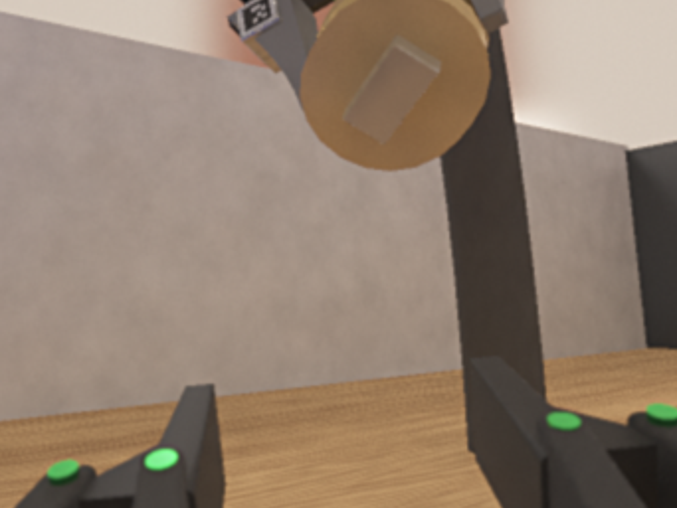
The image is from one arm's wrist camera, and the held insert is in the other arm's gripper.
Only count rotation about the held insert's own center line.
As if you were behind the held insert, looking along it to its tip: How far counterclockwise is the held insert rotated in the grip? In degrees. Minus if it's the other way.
-29
